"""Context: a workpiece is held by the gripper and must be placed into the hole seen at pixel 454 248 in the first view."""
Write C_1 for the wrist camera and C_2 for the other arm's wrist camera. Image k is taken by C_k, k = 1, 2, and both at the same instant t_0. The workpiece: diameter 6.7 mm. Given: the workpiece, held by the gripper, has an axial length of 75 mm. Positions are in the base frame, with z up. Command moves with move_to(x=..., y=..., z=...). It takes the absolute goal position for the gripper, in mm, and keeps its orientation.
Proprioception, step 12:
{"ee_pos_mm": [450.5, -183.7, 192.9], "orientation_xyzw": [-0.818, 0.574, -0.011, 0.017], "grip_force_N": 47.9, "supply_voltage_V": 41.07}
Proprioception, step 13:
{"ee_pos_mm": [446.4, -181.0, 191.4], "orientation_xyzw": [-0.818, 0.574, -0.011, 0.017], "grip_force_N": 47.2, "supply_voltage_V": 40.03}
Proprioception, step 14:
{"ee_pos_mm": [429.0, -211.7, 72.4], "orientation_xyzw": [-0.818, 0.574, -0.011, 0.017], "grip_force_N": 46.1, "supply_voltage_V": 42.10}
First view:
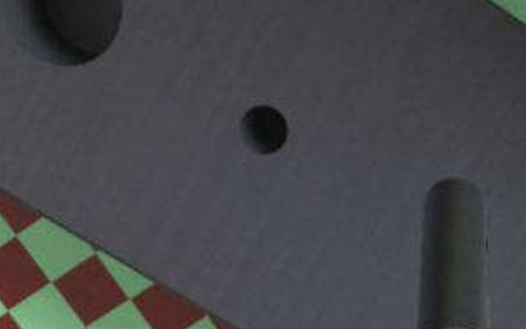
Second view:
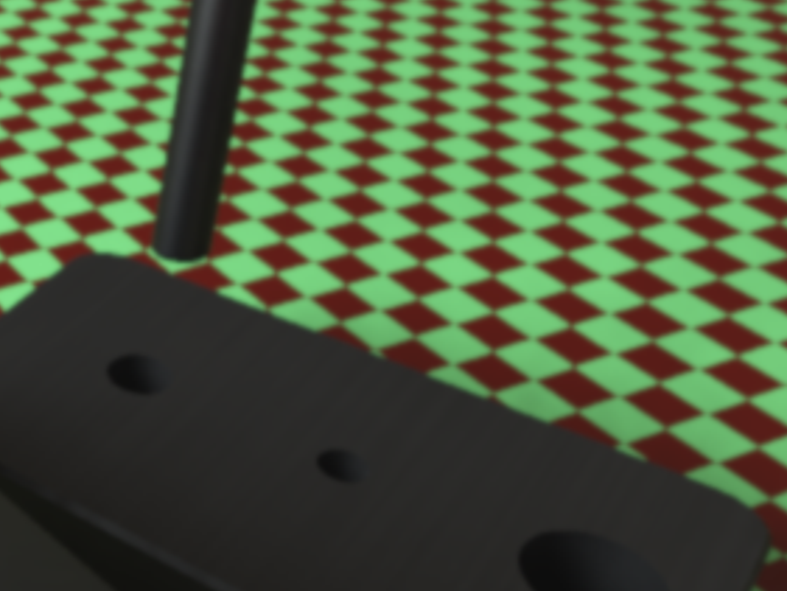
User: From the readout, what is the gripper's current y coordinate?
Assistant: -211.7 mm
